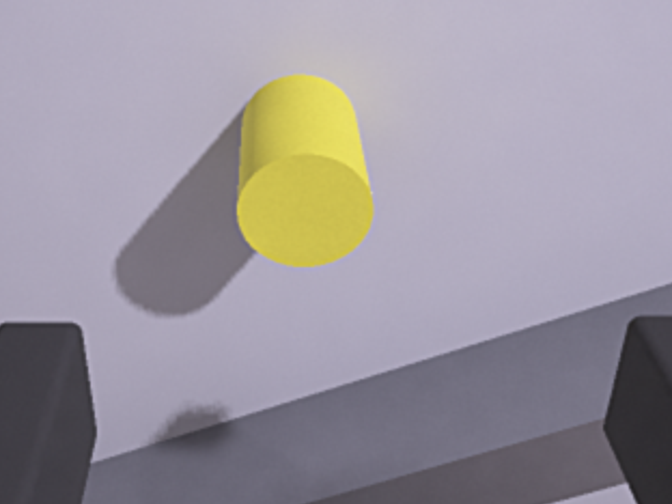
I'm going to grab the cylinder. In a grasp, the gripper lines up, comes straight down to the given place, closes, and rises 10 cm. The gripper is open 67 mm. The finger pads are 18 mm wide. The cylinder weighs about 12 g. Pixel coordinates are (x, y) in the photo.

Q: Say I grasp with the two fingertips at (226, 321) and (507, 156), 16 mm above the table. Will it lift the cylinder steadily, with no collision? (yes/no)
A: no
